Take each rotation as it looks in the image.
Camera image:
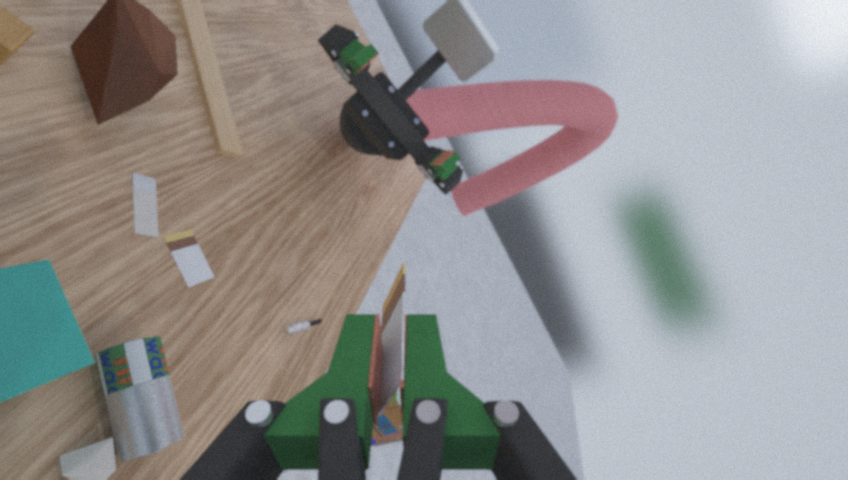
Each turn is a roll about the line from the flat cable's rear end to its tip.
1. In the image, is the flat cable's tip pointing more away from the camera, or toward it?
away

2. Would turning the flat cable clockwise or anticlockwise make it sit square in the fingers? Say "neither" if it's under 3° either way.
anticlockwise

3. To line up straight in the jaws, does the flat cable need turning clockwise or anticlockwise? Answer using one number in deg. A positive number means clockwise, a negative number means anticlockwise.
-20
